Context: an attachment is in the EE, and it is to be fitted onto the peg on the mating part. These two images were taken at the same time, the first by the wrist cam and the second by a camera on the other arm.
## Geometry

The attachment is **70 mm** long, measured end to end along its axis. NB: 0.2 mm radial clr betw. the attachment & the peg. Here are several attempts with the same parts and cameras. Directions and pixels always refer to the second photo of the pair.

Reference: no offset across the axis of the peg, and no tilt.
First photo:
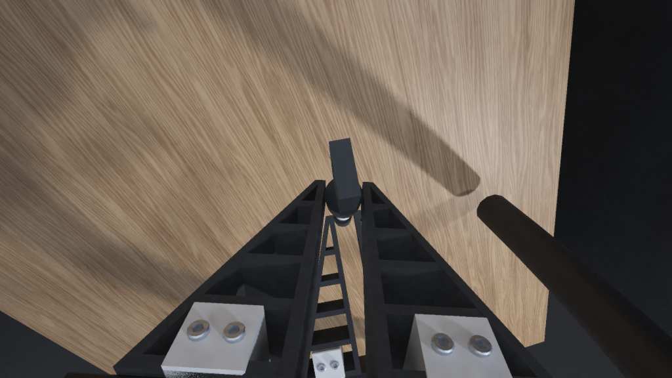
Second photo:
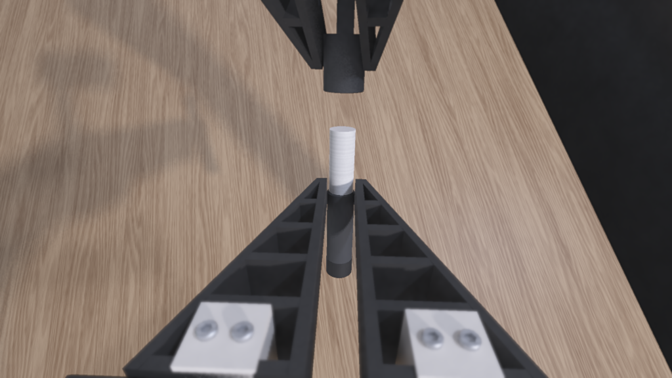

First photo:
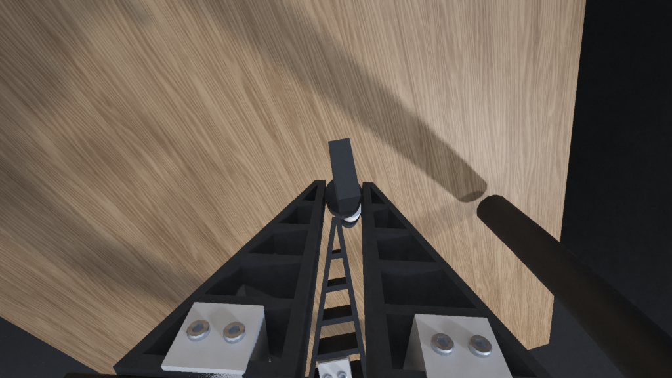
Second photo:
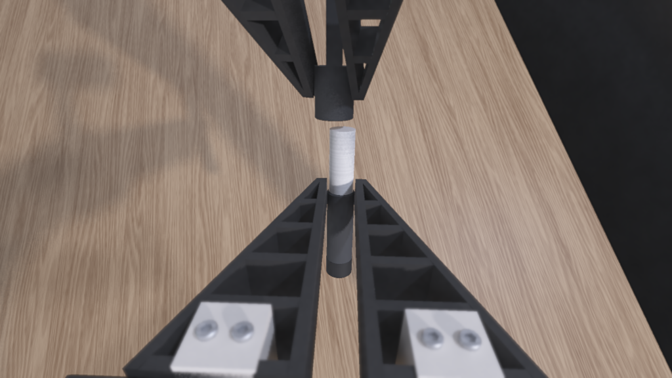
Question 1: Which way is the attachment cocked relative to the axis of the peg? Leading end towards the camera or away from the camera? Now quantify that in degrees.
0°

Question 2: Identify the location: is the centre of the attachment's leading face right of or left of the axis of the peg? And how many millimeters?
3.8 mm left

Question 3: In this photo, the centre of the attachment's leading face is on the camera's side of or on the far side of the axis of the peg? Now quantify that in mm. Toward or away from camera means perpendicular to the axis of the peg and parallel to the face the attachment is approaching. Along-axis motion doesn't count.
2.5 mm to the far side
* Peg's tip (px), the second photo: x=342, y=129
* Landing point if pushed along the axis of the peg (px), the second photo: x=333, y=127

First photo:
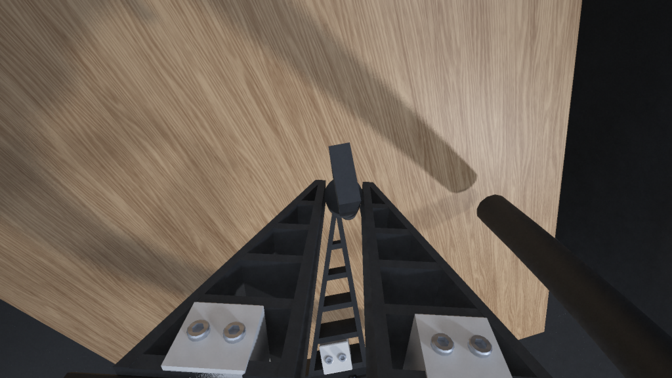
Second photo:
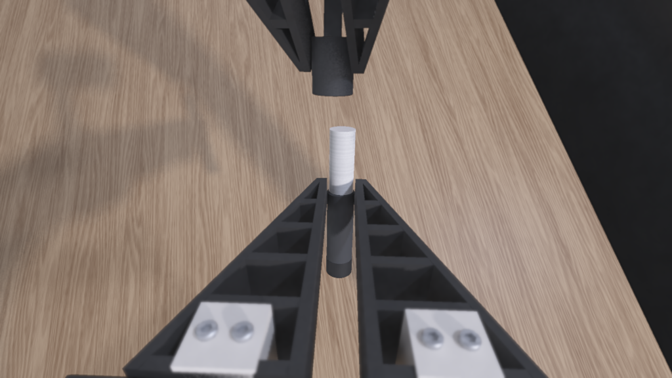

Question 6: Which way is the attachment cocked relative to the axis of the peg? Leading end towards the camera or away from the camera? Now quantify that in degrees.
0°

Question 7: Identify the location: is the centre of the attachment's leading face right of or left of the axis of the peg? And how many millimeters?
4.6 mm left

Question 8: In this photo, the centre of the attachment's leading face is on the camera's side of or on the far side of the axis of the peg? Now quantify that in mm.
1.5 mm to the camera's side
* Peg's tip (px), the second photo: x=342, y=129
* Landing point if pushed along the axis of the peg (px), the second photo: x=332, y=129

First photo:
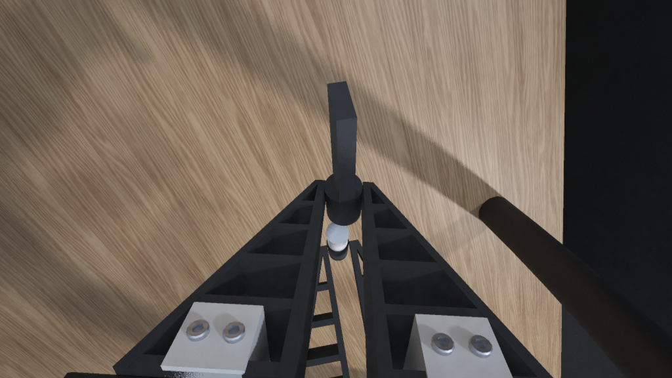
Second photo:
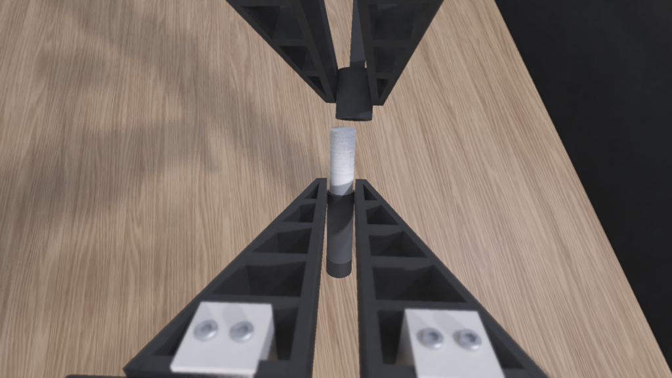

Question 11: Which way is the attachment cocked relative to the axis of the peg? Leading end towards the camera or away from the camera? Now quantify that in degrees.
16° towards

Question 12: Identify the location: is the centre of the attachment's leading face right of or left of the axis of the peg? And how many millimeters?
4.8 mm right

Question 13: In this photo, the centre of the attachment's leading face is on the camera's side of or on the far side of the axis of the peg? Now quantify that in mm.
9.6 mm to the far side
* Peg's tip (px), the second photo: x=342, y=129
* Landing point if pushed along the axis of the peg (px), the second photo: x=353, y=124

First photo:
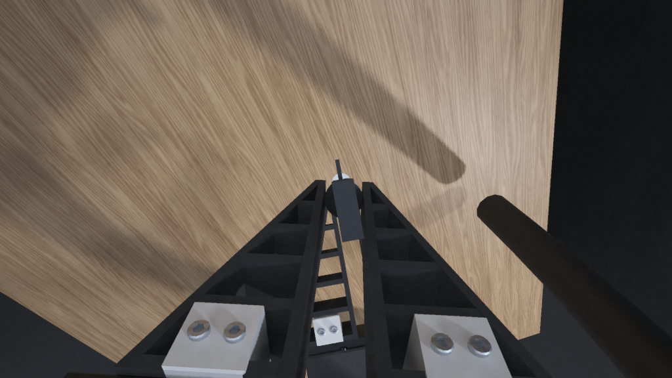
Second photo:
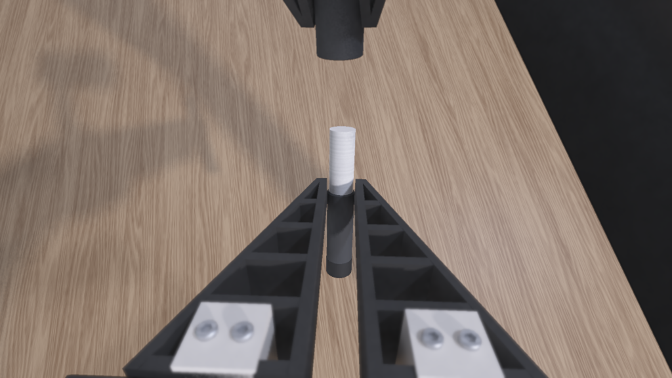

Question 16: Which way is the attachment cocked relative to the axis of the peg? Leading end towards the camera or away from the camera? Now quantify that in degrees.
12° away

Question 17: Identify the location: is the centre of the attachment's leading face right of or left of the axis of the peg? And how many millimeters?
1.8 mm left

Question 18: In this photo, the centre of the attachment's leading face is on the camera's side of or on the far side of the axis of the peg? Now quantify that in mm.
13.2 mm to the camera's side
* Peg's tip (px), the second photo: x=342, y=129
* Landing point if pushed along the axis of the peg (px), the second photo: x=338, y=136
